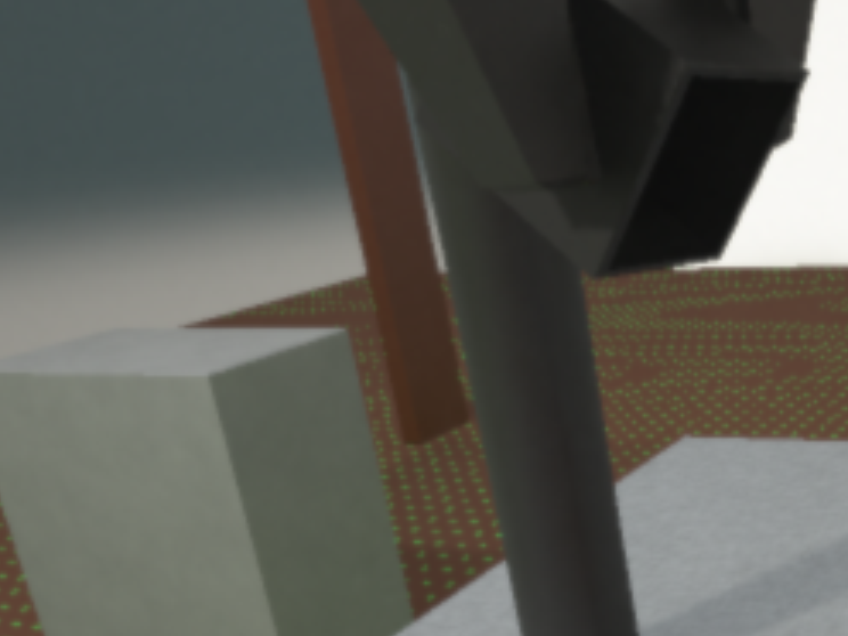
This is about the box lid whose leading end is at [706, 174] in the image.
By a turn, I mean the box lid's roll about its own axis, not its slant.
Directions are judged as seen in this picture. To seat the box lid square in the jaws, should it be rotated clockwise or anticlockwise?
anticlockwise
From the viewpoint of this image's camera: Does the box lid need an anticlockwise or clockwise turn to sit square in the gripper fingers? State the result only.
anticlockwise
